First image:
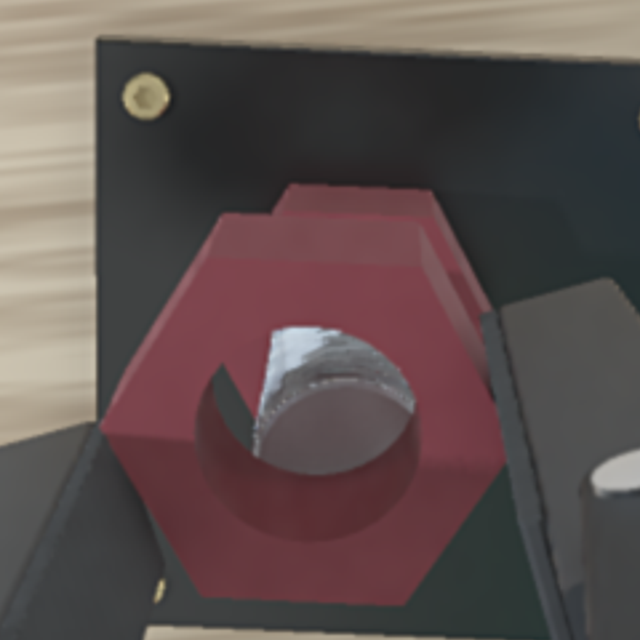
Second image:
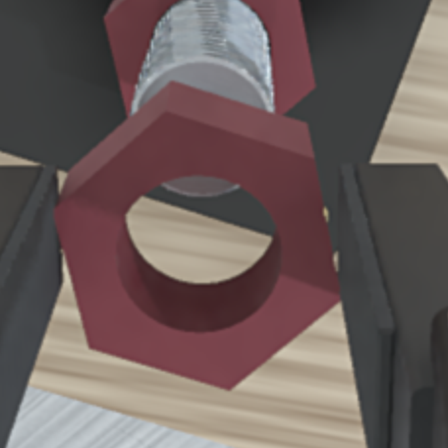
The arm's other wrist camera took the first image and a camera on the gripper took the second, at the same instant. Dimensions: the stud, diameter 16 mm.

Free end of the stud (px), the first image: [346, 472]
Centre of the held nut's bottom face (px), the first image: [315, 377]
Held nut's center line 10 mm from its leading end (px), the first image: [310, 420]
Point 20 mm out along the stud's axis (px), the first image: [341, 572]
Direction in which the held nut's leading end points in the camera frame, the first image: [0.02, -0.33, 0.94]
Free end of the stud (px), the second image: [201, 129]
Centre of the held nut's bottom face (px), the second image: [201, 212]
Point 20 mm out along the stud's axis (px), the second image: [194, 187]
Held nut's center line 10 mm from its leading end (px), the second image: [199, 243]
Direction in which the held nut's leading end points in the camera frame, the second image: [0.00, -0.31, 0.95]
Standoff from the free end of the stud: 1.4 mm
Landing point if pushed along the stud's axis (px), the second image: [202, 207]
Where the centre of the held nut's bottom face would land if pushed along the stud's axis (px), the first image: [316, 372]

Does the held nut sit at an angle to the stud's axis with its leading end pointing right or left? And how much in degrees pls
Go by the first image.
0°

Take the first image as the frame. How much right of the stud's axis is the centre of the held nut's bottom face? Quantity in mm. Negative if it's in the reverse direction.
-3.1

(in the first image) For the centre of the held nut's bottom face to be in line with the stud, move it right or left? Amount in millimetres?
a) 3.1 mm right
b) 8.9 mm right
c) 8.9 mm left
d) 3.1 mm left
a

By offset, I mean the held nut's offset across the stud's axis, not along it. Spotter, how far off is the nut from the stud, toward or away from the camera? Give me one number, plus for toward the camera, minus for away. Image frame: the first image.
+8.2 mm

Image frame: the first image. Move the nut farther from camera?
Yes
